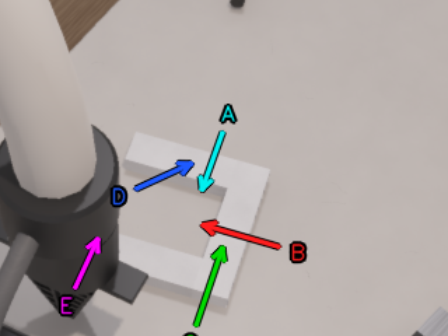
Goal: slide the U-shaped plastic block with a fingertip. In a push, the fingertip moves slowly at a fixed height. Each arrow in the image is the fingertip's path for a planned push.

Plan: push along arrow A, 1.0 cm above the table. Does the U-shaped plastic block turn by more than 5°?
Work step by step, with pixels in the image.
The push goes from (222, 132) to (202, 189).
In the image, it goes mostly down.
The center of mass is at (191, 220).
The push's line passes through the center of mass.
Pushing down, through the center of mass, slides it with almost no turn.
Answer: No.
